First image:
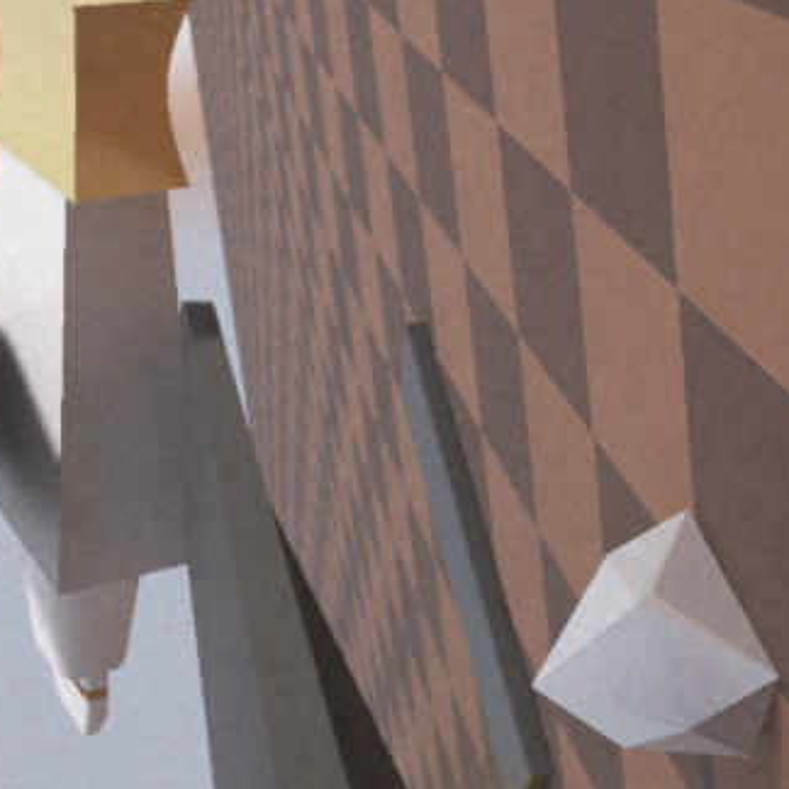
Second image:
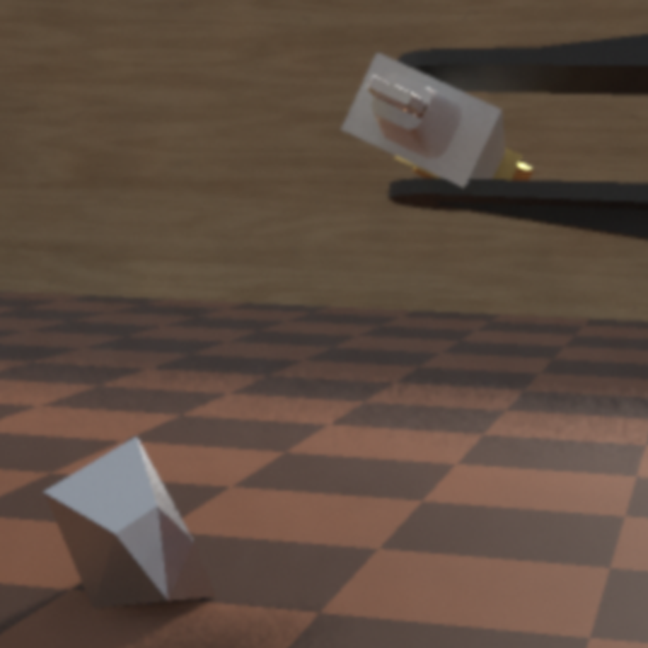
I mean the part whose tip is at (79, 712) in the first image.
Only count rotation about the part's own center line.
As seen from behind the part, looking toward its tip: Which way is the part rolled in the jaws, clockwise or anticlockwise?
Anticlockwise

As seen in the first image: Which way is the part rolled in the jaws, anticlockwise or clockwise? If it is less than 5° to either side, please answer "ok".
Anticlockwise

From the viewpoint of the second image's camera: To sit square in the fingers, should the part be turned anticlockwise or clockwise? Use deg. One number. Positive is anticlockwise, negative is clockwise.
+23

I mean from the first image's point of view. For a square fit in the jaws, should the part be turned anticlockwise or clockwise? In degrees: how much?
Clockwise, 23°
